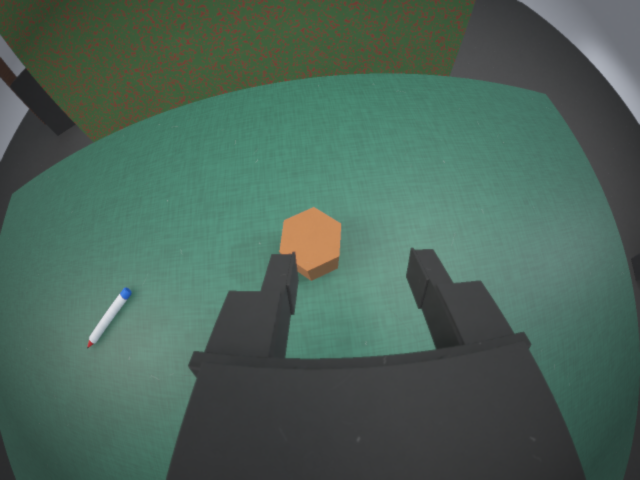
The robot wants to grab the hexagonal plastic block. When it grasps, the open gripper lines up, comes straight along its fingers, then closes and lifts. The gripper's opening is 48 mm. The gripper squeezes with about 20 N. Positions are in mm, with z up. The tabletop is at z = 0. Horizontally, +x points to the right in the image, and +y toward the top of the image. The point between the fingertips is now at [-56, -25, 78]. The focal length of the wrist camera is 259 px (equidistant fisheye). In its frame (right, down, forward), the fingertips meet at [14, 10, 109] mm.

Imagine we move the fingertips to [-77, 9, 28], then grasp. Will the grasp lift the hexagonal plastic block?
Yes
